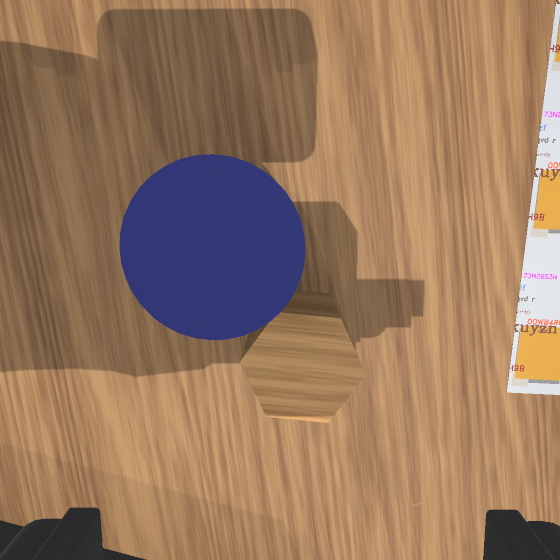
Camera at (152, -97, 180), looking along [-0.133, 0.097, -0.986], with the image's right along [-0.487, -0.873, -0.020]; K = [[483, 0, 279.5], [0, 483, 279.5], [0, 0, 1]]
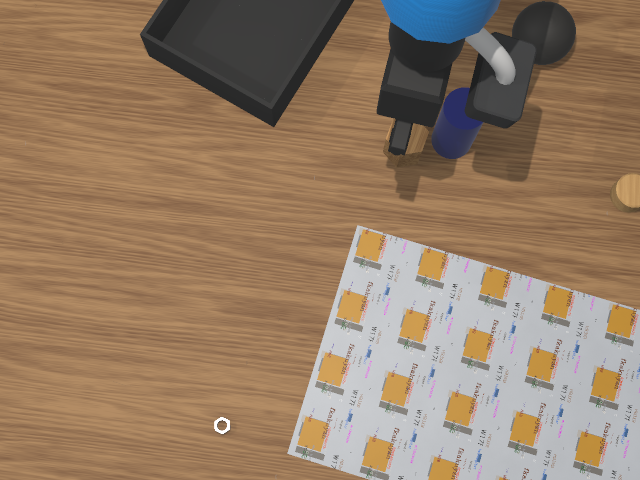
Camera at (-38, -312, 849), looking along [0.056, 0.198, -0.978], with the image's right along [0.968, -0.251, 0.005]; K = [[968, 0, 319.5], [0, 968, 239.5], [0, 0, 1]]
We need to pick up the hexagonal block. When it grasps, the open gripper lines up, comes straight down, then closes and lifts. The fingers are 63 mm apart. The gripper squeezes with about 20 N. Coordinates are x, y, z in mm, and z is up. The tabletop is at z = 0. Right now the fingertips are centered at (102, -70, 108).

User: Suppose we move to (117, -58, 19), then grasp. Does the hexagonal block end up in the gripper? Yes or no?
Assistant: No
